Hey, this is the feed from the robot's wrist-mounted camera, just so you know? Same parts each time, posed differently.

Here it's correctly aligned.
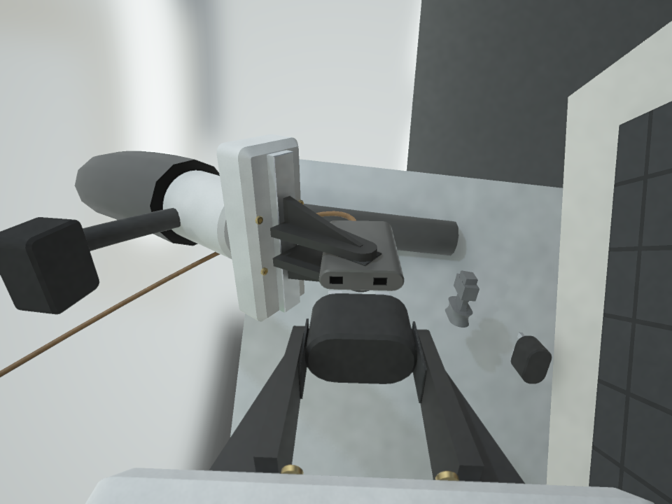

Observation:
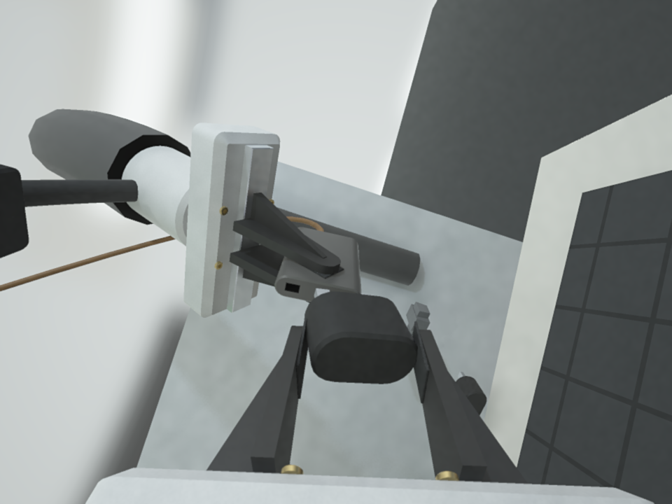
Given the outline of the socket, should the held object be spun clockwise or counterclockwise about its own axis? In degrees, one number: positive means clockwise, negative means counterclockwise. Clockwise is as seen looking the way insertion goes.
-1
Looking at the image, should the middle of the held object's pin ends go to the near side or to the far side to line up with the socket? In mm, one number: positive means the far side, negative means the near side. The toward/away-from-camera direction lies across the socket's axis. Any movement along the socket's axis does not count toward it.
2.1
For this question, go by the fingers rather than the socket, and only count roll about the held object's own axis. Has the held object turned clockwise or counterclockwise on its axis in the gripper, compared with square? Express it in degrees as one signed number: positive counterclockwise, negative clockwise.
-14
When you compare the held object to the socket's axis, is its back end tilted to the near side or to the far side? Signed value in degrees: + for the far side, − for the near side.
2
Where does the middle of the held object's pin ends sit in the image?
[344, 294]
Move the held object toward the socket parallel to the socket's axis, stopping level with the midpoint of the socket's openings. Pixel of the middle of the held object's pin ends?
[344, 291]

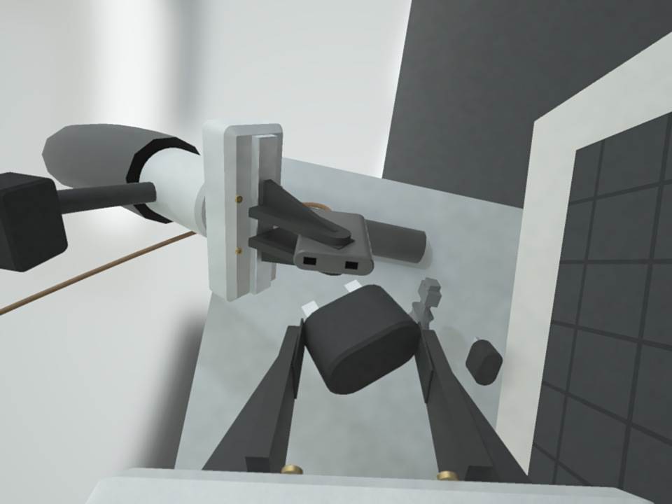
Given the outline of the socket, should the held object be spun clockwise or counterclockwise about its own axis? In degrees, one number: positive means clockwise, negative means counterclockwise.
22
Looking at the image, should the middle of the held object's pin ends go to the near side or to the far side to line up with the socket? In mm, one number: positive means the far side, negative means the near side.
-3.1
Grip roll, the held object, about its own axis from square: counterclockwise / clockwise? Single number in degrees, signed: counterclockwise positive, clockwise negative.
15
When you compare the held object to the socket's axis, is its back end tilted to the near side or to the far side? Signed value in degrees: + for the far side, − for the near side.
3
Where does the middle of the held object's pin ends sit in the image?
[329, 295]
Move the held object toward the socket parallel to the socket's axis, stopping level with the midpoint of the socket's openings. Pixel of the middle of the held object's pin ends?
[330, 268]

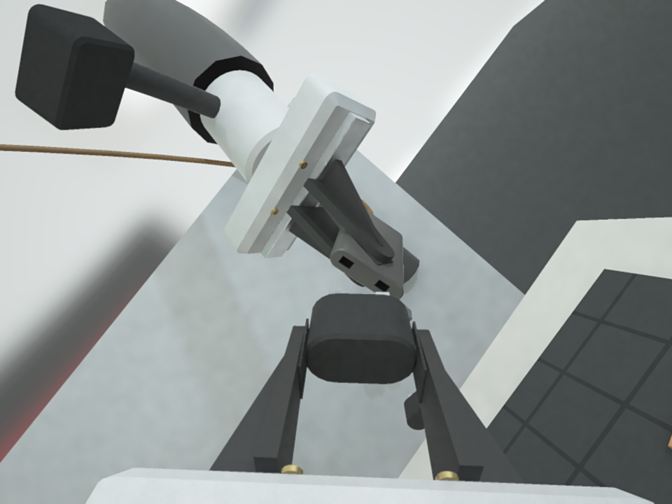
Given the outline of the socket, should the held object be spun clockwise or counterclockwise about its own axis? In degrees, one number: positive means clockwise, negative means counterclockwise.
33
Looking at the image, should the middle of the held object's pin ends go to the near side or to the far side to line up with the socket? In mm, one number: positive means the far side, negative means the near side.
-3.0
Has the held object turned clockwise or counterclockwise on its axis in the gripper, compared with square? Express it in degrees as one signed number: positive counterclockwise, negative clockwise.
0
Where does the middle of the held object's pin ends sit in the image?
[358, 294]
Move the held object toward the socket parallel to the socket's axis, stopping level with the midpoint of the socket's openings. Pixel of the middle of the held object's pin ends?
[361, 279]

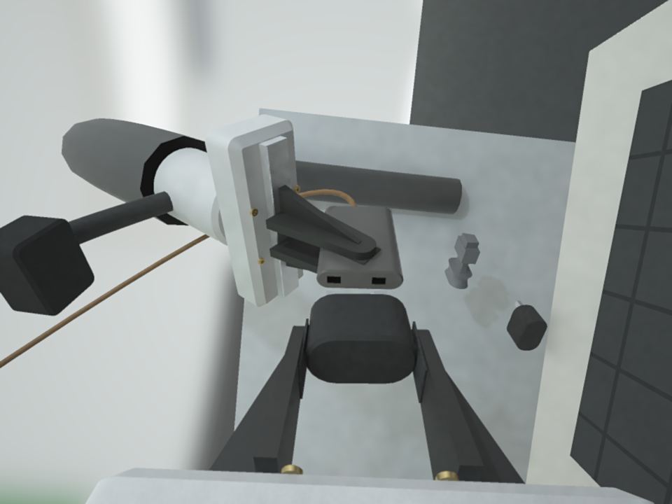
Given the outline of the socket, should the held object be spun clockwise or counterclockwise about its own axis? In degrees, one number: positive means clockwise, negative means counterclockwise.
0
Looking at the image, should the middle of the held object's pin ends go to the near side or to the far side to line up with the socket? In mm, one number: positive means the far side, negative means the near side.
0.0
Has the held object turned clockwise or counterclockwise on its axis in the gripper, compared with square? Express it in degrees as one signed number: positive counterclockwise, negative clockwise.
0
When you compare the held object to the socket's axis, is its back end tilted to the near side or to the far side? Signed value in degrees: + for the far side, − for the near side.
-7
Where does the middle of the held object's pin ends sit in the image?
[356, 293]
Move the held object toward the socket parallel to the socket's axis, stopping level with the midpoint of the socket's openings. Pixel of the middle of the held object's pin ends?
[356, 280]

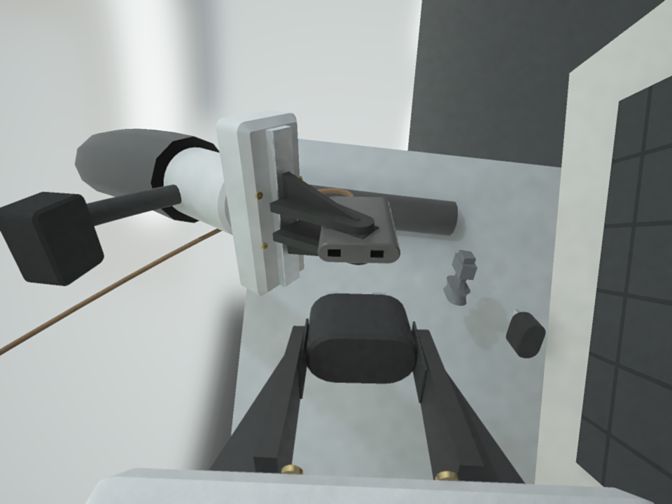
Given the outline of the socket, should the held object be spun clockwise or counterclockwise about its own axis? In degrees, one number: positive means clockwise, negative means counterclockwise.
-2
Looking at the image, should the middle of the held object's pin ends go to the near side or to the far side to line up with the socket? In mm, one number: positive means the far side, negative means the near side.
-8.7
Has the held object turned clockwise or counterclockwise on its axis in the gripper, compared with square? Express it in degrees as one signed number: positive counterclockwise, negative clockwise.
-2
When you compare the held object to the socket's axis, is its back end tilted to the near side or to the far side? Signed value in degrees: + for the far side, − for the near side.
-3
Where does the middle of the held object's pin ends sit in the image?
[355, 294]
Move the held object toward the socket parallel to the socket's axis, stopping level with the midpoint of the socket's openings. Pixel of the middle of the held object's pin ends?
[355, 267]

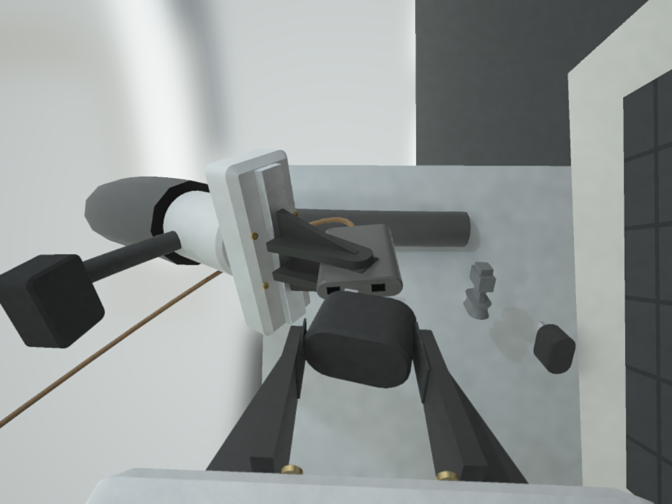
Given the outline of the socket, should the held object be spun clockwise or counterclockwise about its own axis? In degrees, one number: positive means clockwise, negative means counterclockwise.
-6
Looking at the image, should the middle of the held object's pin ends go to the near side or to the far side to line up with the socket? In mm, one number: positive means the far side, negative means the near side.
0.8
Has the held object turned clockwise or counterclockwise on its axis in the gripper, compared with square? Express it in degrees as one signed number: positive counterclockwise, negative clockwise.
0
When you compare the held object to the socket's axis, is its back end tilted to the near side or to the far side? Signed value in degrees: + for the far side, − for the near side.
-2
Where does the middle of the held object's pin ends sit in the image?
[374, 296]
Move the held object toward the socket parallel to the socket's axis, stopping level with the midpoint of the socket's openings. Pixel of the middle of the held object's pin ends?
[373, 286]

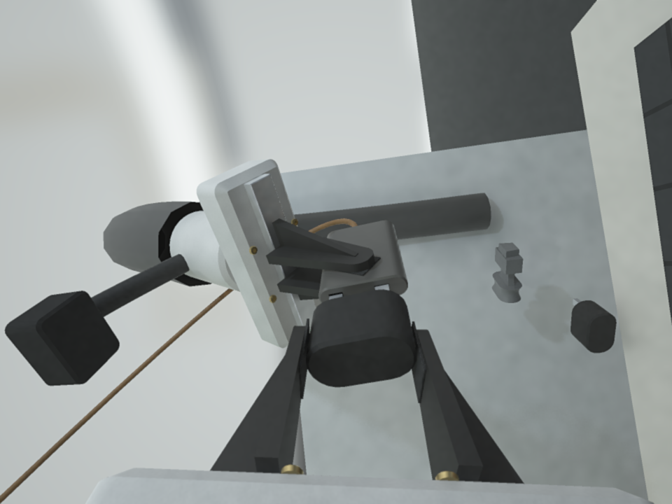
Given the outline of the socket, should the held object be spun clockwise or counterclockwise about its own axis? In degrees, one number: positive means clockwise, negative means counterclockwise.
2
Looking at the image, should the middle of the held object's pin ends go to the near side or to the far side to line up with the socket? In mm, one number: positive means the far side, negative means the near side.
0.0
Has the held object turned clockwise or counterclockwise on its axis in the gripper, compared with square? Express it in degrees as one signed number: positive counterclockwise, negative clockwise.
17
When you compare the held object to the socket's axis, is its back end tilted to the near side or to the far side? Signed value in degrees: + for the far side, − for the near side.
1
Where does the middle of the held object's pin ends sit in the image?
[359, 293]
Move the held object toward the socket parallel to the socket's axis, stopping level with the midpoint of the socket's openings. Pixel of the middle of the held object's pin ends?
[359, 292]
